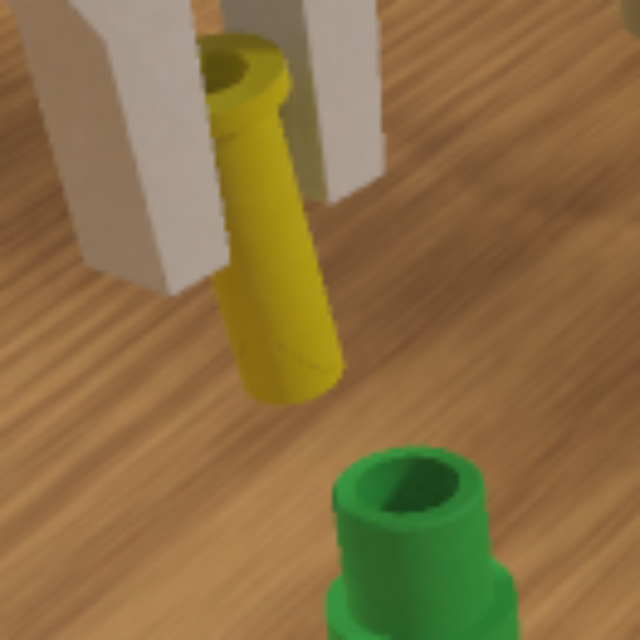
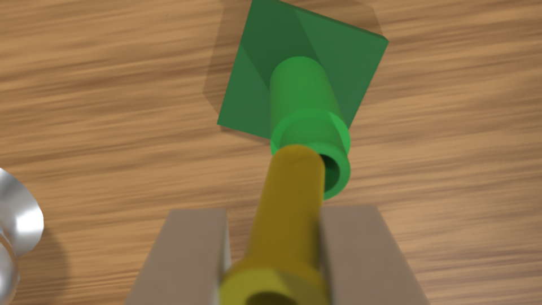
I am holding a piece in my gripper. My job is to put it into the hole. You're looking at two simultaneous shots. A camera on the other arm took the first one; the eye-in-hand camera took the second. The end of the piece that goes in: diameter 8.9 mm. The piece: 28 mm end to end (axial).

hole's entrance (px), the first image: (407, 484)
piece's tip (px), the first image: (292, 373)
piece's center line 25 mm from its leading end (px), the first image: (219, 111)
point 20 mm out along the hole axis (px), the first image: (383, 276)
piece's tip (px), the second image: (296, 169)
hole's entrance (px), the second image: (316, 174)
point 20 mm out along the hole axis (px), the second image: (329, 245)
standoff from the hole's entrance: 10.6 mm
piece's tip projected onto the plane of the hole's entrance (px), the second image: (293, 138)
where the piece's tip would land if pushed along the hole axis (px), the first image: (308, 480)
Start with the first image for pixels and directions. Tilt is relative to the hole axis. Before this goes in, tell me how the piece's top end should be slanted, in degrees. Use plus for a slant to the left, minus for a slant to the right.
-6°
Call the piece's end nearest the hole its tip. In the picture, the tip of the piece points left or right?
right
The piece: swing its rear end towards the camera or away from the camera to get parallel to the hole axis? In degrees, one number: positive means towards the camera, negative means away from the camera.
-6
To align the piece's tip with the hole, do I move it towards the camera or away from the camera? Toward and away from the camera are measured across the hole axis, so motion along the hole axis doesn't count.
towards
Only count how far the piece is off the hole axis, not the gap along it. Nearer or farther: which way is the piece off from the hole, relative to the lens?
Farther
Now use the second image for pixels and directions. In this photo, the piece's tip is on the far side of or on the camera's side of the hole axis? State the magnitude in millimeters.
camera's side, 8.4 mm
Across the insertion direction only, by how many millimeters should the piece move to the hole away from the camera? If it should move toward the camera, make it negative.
+8.4 mm
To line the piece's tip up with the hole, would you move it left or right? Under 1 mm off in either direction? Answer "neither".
right
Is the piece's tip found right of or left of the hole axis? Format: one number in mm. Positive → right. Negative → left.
-3.2
